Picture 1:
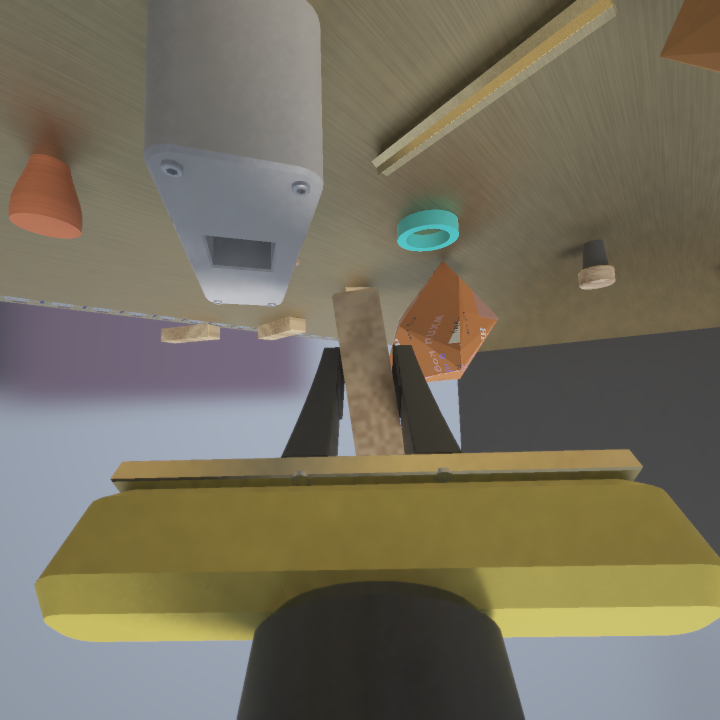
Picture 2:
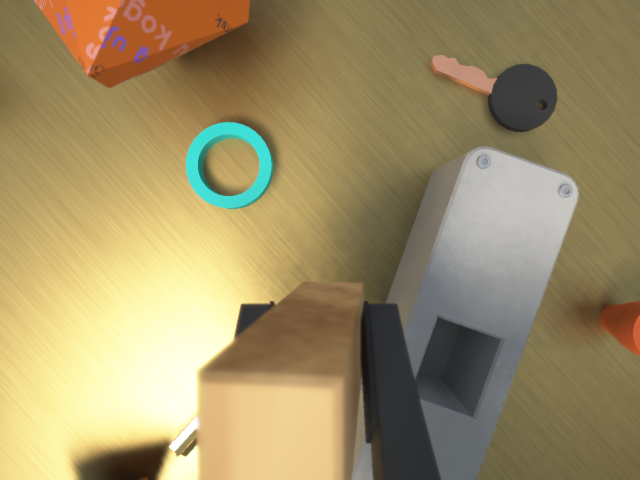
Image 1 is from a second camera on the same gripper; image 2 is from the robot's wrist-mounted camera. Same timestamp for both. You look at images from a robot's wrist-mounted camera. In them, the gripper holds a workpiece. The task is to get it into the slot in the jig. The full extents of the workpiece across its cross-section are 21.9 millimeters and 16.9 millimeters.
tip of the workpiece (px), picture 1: [355, 298]
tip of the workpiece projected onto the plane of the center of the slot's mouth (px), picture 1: [354, 269]
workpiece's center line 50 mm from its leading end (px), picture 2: [306, 382]
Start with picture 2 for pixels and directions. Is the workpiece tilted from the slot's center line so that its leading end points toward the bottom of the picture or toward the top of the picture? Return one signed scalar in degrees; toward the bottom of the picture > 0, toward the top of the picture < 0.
-1
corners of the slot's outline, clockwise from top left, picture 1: [204, 236], [276, 243], [271, 271], [213, 266]
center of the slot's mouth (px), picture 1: [242, 256]
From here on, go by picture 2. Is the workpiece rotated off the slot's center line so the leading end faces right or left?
right
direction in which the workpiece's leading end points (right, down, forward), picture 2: [0.13, -0.04, 0.99]
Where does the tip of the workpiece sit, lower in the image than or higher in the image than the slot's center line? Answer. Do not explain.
higher
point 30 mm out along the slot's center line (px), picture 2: [493, 406]
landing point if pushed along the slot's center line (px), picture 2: [332, 312]
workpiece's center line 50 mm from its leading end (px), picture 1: [376, 425]
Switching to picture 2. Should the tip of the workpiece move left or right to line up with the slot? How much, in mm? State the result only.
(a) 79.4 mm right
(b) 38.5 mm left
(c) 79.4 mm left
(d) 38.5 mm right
d
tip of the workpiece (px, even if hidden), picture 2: [333, 319]
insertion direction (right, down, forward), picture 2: [0.00, -0.02, 1.00]
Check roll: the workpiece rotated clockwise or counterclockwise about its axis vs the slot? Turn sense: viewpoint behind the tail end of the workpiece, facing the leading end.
counterclockwise
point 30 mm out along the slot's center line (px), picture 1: [241, 341]
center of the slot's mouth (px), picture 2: [456, 368]
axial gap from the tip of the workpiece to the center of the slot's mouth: 11.5 mm
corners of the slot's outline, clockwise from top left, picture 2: [438, 317], [502, 340], [473, 418], [410, 396]
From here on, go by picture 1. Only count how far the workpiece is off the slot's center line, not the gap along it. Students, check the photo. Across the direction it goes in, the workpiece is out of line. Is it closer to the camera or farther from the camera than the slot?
Farther
